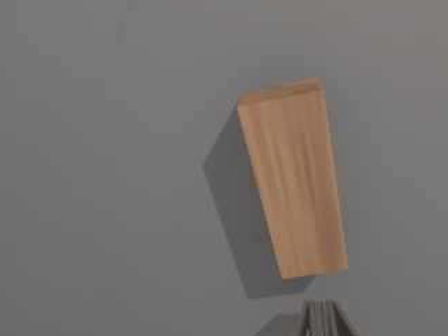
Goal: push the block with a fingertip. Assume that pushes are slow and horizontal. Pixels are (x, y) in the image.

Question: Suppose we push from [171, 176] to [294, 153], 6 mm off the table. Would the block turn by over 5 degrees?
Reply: Yes
